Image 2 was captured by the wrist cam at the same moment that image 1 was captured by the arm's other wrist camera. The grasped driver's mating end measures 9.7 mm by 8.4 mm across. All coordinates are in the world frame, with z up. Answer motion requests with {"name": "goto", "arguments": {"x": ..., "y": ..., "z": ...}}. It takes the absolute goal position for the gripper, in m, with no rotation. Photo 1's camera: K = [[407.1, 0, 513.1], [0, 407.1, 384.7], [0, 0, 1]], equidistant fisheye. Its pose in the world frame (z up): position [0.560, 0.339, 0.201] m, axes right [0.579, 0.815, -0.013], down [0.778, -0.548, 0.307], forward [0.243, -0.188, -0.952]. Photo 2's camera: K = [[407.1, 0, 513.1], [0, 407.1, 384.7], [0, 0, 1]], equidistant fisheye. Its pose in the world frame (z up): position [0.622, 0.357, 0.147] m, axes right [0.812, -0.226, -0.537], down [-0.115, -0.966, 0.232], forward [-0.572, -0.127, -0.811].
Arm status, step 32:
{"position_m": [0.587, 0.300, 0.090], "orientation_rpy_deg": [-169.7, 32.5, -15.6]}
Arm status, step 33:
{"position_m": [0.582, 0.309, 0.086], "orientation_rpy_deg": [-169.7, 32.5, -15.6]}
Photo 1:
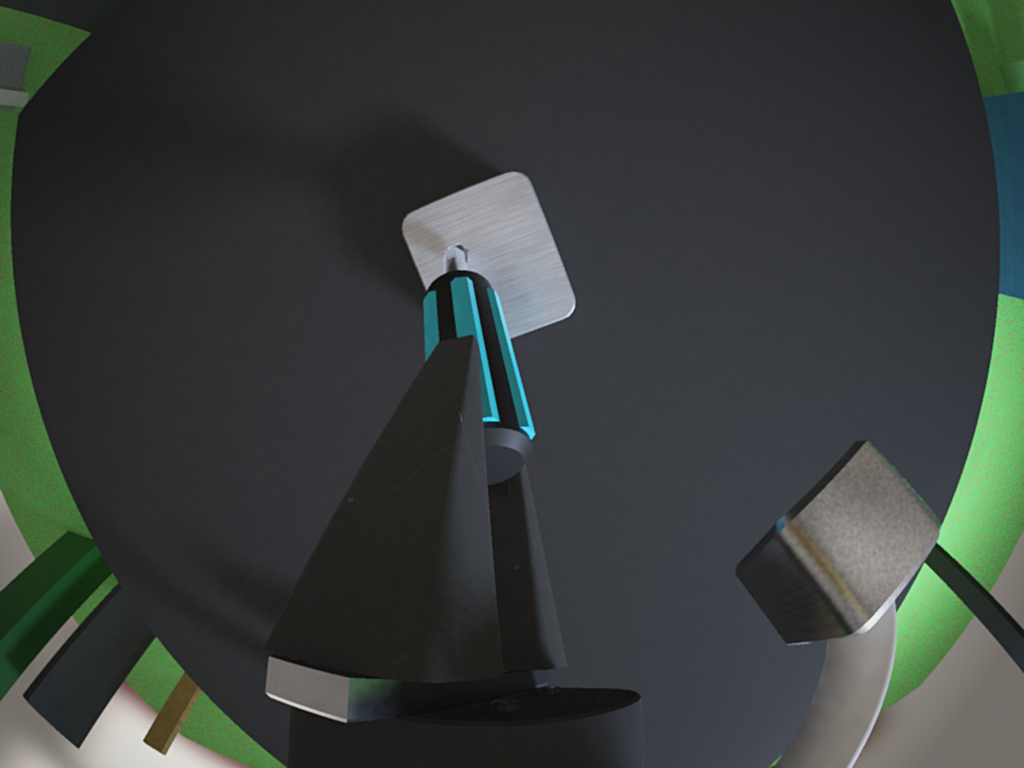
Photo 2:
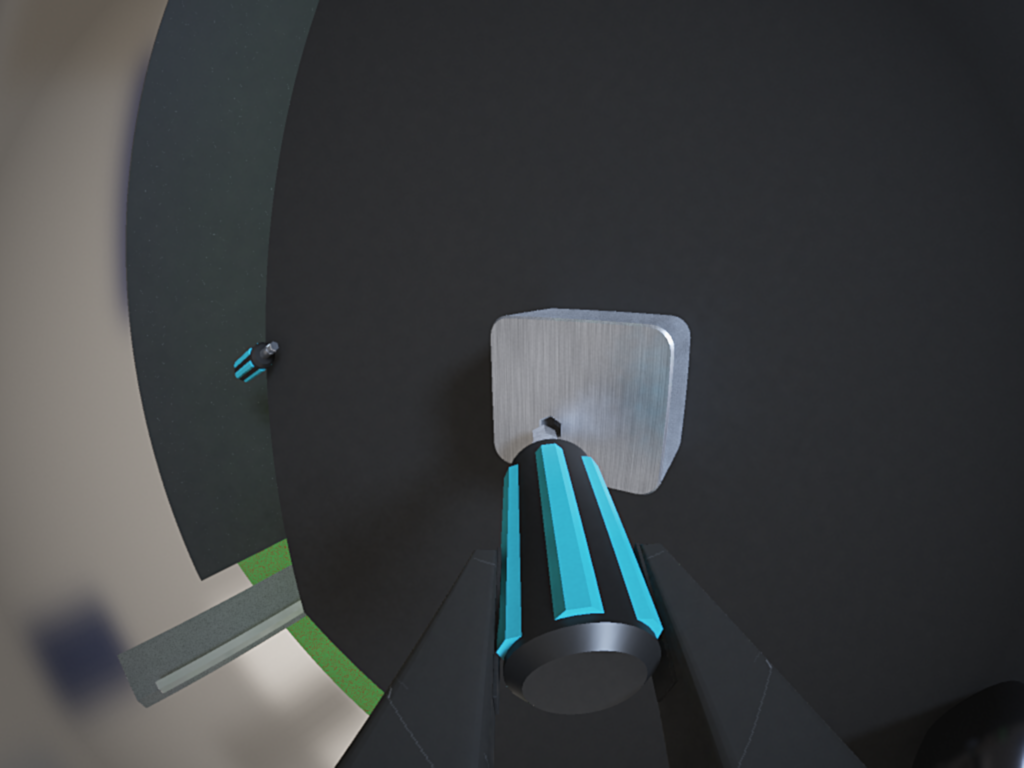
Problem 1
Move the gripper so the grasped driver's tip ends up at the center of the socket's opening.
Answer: {"name": "goto", "arguments": {"x": 0.582, "y": 0.310, "z": 0.080}}

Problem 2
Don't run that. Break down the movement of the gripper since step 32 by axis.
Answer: [-0.005, 0.009, -0.004]

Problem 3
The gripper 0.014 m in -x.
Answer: {"name": "goto", "arguments": {"x": 0.568, "y": 0.309, "z": 0.086}}

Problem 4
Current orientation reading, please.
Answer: [-169.7, 32.5, -15.6]
